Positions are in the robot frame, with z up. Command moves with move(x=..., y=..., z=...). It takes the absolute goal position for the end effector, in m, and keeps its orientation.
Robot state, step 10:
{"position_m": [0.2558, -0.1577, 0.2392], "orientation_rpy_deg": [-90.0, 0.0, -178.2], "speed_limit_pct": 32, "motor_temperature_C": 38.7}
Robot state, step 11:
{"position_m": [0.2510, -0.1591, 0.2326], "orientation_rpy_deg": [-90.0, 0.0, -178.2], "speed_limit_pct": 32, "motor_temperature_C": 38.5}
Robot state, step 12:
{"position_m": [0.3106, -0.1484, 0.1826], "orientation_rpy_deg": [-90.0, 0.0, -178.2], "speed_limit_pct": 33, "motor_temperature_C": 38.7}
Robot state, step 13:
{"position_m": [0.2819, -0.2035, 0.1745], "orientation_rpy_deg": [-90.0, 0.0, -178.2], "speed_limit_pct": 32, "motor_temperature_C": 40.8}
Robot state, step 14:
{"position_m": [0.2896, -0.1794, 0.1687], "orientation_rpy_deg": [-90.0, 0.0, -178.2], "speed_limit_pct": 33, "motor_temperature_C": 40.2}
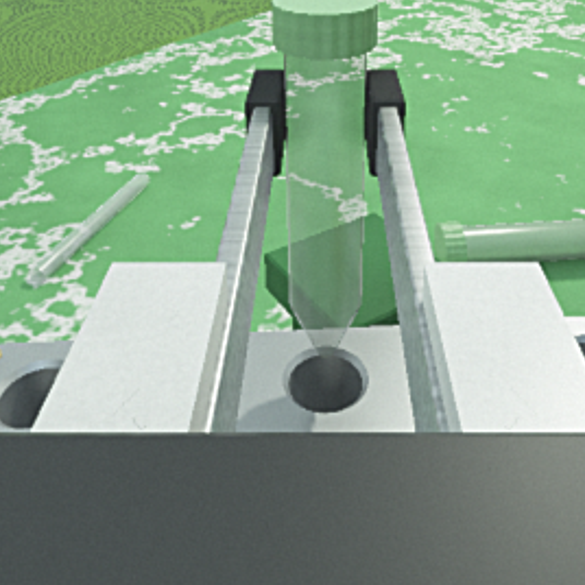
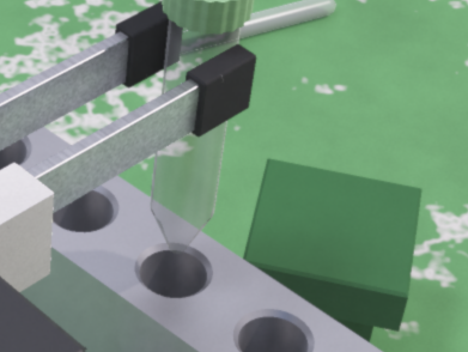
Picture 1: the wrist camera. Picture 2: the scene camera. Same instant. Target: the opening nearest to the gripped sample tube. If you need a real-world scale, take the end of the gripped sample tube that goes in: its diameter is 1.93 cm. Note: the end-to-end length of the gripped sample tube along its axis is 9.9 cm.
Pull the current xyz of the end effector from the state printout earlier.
[0.2896, -0.1794, 0.1687]

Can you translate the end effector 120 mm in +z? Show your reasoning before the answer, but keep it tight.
Now at [0.2896, -0.1794, 0.1687]
Move by [0.0000, 0.0000, 0.1200]
x: 0.2896 + 0.0000 = 0.2896
y: -0.1794 + 0.0000 = -0.1794
z: 0.1687 + 0.1200 = 0.2887
Final answer: move(x=0.2896, y=-0.1794, z=0.2887)

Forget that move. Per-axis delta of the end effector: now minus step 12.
[-0.0210, -0.0310, -0.0139]
